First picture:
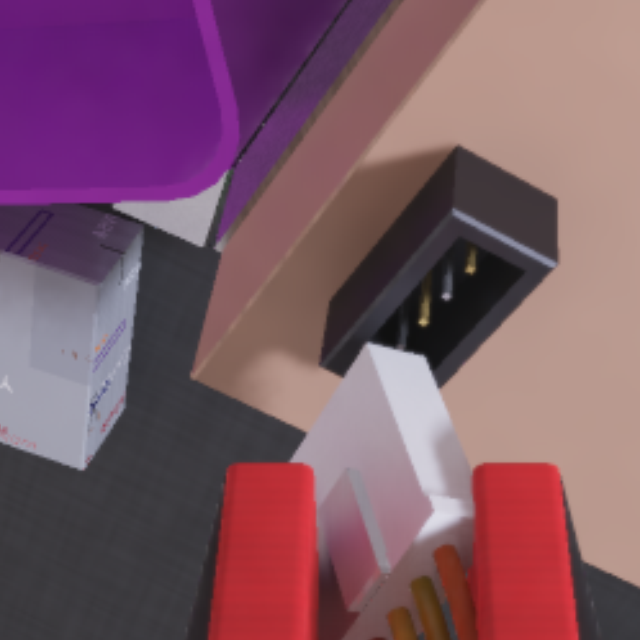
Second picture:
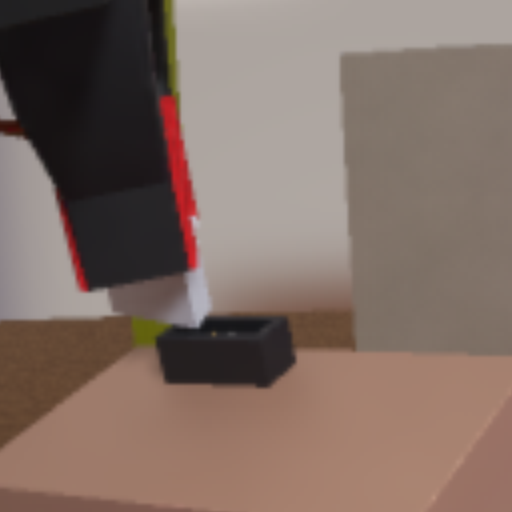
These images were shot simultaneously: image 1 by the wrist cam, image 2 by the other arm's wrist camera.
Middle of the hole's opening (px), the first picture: (433, 320)
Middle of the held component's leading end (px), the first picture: (347, 419)
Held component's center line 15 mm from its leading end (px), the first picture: (386, 531)
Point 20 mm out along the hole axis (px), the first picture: (420, 478)
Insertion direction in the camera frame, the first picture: [0.08, -0.64, 0.76]
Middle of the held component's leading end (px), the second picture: (162, 311)
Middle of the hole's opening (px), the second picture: (220, 326)
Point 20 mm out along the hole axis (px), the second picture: (200, 231)
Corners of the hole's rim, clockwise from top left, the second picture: (168, 333), (187, 318), (273, 319), (255, 334)
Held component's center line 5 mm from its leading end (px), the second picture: (157, 292)
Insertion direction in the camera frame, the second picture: [0.13, 0.88, 0.46]
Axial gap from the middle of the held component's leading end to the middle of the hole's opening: 3 mm
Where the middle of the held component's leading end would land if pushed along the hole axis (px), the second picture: (164, 323)
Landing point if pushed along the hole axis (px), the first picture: (350, 399)
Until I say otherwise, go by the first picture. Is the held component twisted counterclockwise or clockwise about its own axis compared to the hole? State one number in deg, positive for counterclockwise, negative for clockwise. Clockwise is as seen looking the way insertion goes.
2
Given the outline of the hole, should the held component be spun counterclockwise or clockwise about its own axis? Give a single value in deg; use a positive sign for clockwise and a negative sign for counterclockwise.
2
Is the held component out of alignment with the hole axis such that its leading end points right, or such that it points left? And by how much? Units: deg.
Left, 19°
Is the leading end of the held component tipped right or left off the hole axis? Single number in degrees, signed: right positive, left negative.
-19
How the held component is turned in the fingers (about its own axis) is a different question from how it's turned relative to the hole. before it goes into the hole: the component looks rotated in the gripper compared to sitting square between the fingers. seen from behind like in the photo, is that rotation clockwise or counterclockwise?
clockwise
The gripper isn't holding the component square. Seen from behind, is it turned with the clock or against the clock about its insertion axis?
It's turned with the clock.
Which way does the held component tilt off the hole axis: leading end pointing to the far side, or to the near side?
Far side
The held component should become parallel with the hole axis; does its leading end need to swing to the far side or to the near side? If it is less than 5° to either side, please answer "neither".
neither
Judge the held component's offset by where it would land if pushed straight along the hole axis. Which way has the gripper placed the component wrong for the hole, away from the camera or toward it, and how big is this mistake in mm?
Away from the camera, 12 mm.
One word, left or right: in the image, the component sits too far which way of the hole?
left
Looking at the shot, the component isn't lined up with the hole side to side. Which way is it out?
Left
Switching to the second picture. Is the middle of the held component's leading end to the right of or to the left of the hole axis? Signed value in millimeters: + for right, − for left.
-11
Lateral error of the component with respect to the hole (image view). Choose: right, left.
Left
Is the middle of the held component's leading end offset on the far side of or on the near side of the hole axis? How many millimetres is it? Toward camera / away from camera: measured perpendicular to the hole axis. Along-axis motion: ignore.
Far side, 9 mm
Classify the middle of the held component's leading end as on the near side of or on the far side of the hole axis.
Far side
